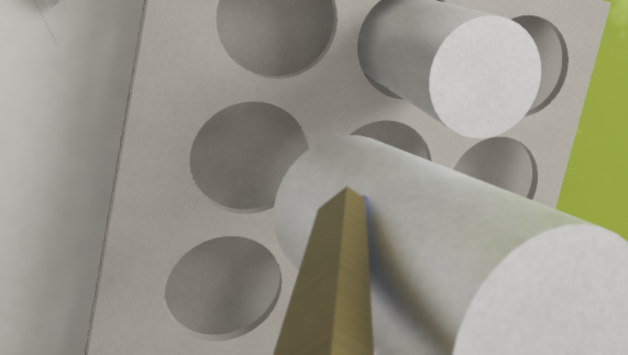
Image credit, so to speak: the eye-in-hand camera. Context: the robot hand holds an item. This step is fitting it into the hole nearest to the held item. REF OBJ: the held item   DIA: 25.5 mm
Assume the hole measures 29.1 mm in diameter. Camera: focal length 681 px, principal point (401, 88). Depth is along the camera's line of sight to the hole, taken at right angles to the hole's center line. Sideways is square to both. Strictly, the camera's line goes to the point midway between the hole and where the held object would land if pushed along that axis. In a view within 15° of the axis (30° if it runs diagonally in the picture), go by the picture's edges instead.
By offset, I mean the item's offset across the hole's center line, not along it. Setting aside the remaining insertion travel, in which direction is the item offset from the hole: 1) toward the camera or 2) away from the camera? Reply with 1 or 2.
1
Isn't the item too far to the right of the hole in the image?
Yes
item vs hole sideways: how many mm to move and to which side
10.9 mm, left
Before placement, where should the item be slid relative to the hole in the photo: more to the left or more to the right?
It should be slid more to the left.
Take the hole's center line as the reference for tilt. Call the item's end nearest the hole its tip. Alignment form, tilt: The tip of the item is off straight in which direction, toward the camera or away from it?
The tip is off straight by 4° away from the camera.
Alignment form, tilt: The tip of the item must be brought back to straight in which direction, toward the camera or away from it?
The tip must be brought back 4° toward the camera.
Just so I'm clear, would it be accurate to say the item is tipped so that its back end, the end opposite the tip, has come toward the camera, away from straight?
Yes
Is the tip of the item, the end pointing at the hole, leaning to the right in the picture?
No
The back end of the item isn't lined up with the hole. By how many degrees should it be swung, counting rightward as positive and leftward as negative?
-8°
